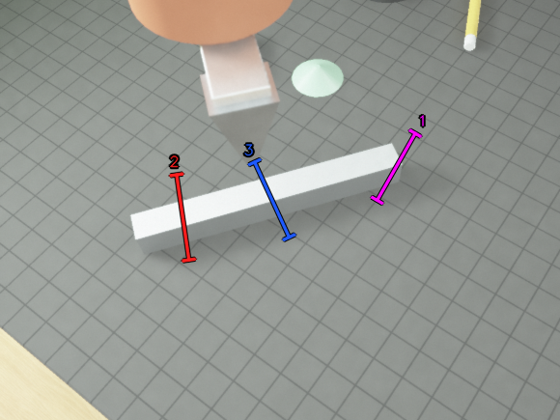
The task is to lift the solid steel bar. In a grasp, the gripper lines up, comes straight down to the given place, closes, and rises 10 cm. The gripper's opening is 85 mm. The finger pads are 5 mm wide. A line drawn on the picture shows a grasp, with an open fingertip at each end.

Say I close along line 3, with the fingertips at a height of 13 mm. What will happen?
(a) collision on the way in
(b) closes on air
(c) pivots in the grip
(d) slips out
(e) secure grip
e
